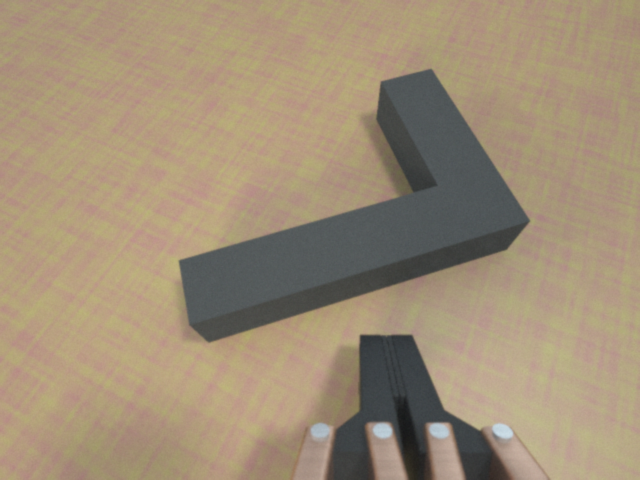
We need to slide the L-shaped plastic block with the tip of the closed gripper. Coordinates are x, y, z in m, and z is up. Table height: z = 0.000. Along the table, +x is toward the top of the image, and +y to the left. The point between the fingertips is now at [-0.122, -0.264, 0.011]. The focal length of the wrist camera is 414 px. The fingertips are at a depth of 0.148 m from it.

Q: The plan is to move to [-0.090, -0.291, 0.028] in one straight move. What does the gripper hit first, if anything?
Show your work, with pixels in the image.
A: Path of the gripper's tip: [385, 362] to [459, 260]
Height above the table: 0.011 m to 0.028 m
Nothing is in the way.
Answer: Nothing

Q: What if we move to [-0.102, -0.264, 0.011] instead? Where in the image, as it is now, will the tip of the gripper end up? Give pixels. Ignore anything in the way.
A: [381, 308]

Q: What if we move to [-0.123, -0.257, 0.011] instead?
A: [366, 364]

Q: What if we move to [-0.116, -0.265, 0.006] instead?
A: [386, 347]

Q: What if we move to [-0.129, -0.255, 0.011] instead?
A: [361, 381]
